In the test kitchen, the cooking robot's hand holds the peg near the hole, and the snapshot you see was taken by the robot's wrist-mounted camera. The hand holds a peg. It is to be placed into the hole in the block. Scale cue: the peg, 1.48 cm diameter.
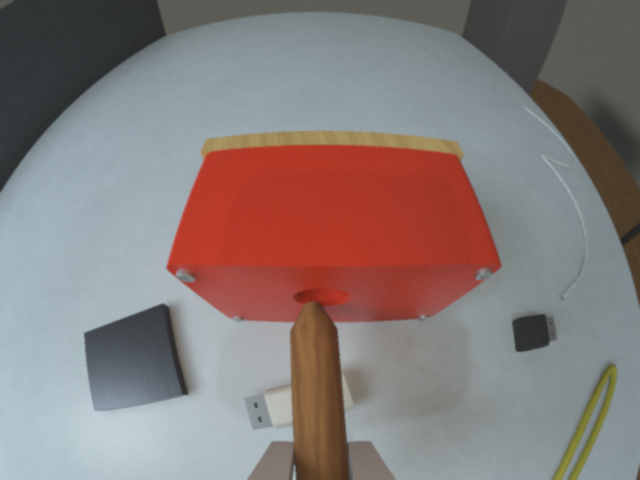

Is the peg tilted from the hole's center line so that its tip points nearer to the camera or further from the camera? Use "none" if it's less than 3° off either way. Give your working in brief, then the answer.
Tip at (312,305)
50 mm back along its center line: (321,463)
If it were straight, that would be at (311,459)
The difference has a component of 6.1 px nearer to the camera
At about 1.04 px/mm, that's 6.1 / 1.04 = 5.9 mm
Its back end leans asin(5.9 / 50) = 7° that way, so its tip points further from the camera
Answer: further
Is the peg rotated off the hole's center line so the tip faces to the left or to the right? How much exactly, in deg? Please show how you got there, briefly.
Tip at (312,305)
50 mm back along its center line: (321,463)
If it were straight, that would be at (311,459)
The difference has a component of 9.9 px to the right
At about 3.52 px/mm, that's 9.9 / 3.52 = 2.8 mm
Its back end leans asin(2.8 / 50) = 3° that way, so its tip points to the left
Answer: left, 3°
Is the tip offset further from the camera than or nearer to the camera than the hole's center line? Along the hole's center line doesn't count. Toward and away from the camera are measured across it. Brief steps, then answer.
Tip at (312,305), hole at (322,298)
Gap along the axis ≈ 0.5 mm
Pushed straight in, it lands at (312,303)
Its miss has a component of 5.3 px further from the camera
Scale that way ≈ 0.92 px/mm
Offset = 5.3 / 0.92 = 5.8 mm
Answer: further
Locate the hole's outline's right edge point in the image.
(347,298)
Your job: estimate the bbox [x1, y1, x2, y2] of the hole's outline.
[297, 290, 347, 305]
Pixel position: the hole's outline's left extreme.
(297,298)
